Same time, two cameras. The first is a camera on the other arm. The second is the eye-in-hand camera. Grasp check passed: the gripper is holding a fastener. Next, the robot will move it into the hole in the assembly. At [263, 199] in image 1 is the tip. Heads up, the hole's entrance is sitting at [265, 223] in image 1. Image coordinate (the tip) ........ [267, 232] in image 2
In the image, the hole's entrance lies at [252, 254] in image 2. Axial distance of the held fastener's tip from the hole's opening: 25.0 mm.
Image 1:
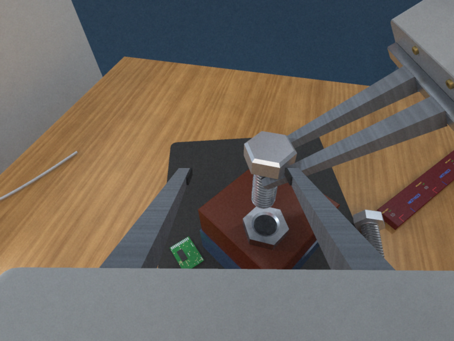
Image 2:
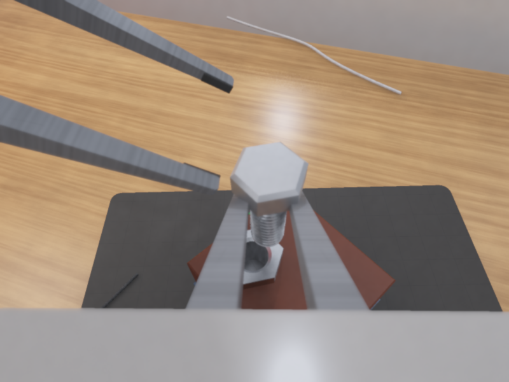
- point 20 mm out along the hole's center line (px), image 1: [267, 211]
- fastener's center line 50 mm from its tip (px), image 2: [269, 184]
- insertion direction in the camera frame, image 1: [0.02, 0.65, 0.76]
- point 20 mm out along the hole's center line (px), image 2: [251, 241]
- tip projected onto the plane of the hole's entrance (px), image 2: [266, 250]
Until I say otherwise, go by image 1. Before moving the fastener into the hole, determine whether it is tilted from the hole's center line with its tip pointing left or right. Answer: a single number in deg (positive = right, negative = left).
0
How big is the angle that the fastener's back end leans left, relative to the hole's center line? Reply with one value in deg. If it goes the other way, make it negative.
0
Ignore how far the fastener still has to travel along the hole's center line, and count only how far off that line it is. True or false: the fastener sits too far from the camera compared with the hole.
True
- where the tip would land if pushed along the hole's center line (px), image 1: [260, 214]
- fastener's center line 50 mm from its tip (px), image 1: [268, 159]
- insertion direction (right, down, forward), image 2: [0.02, 0.56, 0.83]
